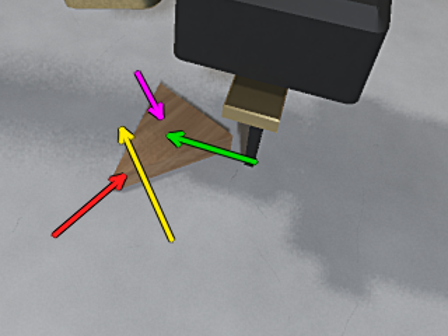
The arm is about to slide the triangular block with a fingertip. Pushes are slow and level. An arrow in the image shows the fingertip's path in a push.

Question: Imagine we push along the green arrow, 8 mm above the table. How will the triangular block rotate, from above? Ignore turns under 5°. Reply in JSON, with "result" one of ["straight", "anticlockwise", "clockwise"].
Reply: {"result": "anticlockwise"}
